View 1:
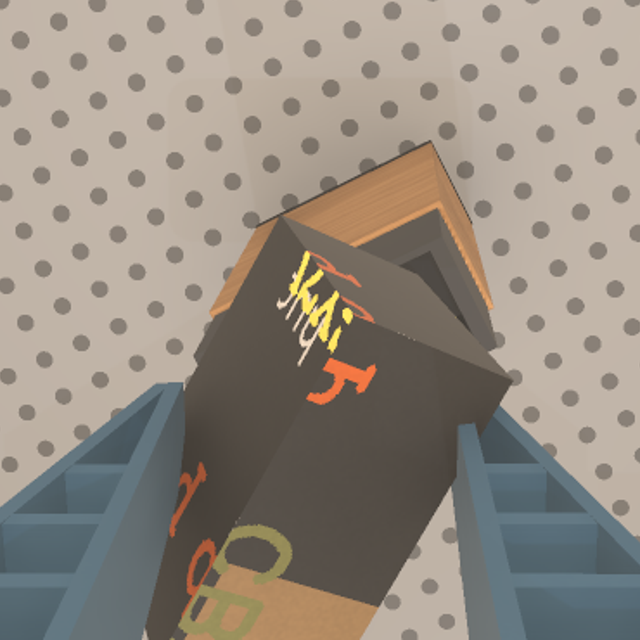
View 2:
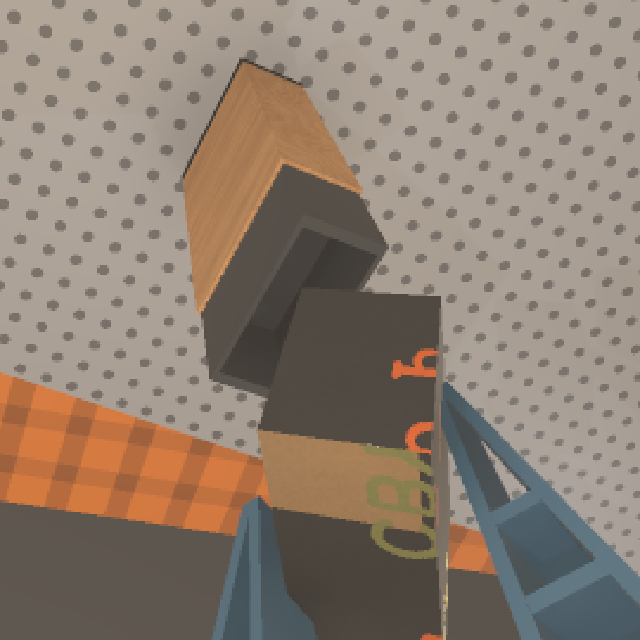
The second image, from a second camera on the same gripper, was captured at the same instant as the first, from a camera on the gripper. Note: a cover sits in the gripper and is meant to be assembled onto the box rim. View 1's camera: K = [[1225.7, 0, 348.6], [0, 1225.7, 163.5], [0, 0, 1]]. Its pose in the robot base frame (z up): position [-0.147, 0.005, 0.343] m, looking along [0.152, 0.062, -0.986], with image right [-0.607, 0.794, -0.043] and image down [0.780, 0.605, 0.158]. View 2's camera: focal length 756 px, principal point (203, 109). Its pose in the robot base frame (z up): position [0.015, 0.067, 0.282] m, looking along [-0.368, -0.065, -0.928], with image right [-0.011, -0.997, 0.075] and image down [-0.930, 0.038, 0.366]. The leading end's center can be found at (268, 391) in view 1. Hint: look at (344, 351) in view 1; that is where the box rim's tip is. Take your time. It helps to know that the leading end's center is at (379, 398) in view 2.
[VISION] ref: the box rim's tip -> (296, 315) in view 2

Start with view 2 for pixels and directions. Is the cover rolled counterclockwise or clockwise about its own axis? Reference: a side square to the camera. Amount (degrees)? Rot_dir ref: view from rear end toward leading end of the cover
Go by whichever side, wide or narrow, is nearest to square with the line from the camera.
Counterclockwise, 9.9°
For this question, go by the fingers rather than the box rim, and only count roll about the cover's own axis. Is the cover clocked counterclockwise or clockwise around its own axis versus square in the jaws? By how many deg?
Clockwise, 30.9°
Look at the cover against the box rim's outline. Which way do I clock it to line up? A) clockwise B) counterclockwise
A
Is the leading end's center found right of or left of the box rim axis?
Right
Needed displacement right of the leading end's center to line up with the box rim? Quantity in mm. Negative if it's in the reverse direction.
-10.3
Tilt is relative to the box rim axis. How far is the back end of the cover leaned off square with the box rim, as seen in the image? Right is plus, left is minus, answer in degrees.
-22.6°
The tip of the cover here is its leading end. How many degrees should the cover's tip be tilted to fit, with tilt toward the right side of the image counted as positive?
-22.6°
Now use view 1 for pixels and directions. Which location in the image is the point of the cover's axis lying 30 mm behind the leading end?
(328, 508)
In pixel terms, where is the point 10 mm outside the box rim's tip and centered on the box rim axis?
(341, 371)
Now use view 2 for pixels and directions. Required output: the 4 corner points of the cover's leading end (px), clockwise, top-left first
(302, 286), (441, 295), (450, 502), (328, 483)
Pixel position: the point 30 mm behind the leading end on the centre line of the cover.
(358, 545)
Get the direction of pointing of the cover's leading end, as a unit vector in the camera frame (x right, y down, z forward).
[0.31, -0.42, 0.85]
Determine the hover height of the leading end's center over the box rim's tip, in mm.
30.1 mm
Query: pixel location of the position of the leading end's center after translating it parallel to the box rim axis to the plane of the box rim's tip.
(340, 301)
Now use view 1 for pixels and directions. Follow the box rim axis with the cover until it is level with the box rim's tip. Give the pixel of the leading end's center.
(287, 330)
